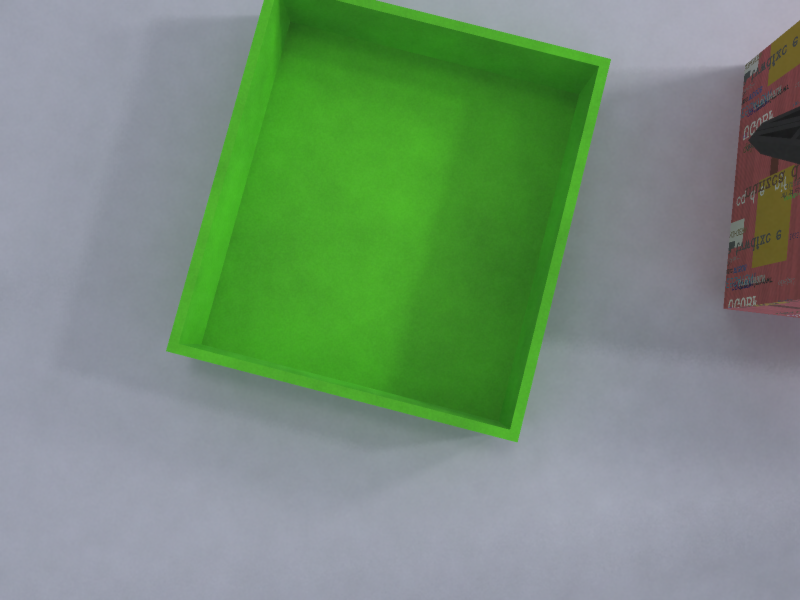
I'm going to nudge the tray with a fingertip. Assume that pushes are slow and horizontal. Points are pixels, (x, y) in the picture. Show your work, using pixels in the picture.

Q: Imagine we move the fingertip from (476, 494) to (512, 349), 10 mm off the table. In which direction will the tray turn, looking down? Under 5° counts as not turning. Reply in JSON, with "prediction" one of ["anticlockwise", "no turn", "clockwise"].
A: Center of mass: (392, 214)
Looking along the push, its line passes 63 mm right of the center of mass.
Pushing on the right turns it counterclockwise.
Answer: {"prediction": "anticlockwise"}
